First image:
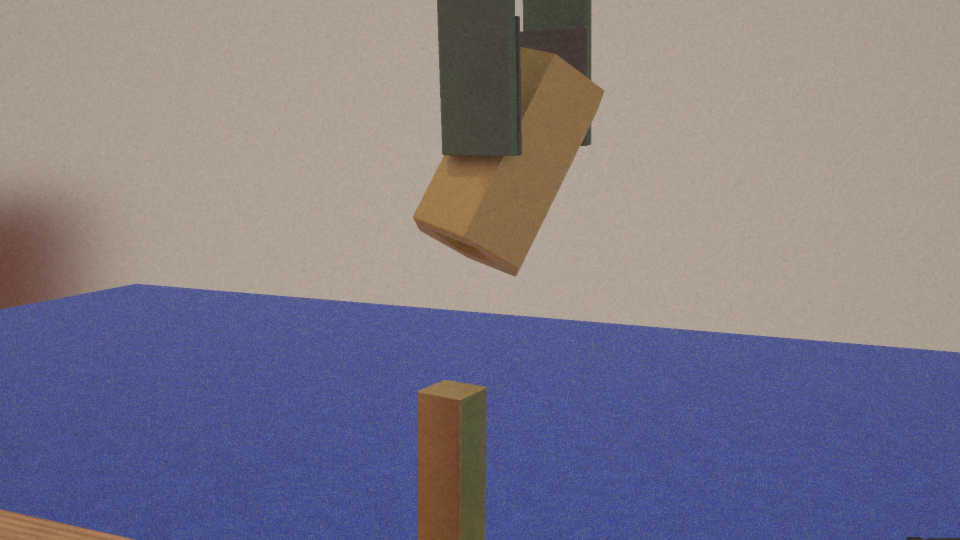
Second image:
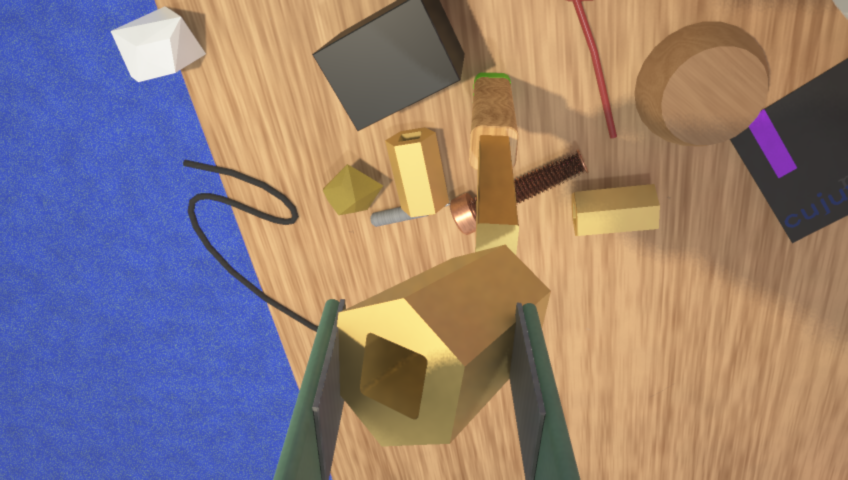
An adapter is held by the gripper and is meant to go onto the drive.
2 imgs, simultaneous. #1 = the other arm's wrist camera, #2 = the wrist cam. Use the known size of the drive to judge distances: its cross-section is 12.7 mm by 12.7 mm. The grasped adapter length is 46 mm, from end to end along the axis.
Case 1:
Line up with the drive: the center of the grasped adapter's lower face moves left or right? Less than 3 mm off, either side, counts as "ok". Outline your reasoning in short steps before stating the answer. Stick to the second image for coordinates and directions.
Leading end at (494, 301), drive at (496, 242)
Gap along the axis ≈ 34.4 mm
Pushed straight on, it lands at (492, 234)
Its miss has a component of 3.7 px left
Scale that way ≈ 3.29 px/mm
Offset = 3.7 / 3.29 = 1.1 mm
=> ok
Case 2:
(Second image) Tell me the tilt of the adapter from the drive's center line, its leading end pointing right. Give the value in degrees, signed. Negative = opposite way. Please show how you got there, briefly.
Leading end at (494, 301)
30 mm back along its center line: (436, 343)
If it were straight, that would be at (496, 388)
The difference has a component of 58.2 px left
At about 4.88 px/mm, that's 58.2 / 4.88 = 11.9 mm
Its back end leans asin(11.9 / 30) = 23° that way, so its leading end points right
=> 23
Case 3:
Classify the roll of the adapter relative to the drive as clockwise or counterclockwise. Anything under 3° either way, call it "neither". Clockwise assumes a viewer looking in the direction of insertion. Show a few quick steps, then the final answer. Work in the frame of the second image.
Across its leading end, its midline runs from (447, 285) to (544, 319)
Matched to the drive, that would run from (447, 288) to (545, 316)
So it's rolled about 4° clockwise
=> clockwise
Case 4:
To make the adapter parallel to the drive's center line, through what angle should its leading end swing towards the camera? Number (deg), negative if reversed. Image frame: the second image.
18
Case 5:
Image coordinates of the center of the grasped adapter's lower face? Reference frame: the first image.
(465, 248)
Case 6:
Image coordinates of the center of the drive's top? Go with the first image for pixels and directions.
(452, 389)
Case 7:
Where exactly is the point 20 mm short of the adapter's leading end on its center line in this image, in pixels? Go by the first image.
(502, 174)
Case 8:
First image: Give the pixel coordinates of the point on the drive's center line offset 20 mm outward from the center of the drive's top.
(452, 308)
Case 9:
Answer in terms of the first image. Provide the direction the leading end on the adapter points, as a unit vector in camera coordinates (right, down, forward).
[-0.44, 0.89, -0.11]
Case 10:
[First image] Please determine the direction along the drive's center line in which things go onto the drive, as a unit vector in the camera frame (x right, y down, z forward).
[-0.01, 0.99, 0.14]
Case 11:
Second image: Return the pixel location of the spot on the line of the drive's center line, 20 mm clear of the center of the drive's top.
(497, 278)
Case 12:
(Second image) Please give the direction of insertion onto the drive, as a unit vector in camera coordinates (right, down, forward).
[0.10, -0.50, 0.86]
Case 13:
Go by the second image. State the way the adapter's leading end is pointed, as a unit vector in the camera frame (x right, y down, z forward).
[0.50, -0.19, 0.84]
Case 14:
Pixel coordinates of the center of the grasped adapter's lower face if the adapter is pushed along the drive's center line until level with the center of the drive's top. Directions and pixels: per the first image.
(464, 389)
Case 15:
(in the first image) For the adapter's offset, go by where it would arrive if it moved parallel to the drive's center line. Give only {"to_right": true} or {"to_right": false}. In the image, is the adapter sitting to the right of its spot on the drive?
{"to_right": true}
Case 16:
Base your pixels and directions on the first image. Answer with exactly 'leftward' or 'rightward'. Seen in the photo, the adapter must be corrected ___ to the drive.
leftward
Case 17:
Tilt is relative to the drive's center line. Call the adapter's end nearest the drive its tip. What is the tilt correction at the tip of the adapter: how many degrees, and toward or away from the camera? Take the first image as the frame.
14° away from the camera
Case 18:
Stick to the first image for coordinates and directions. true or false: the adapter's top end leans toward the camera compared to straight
false
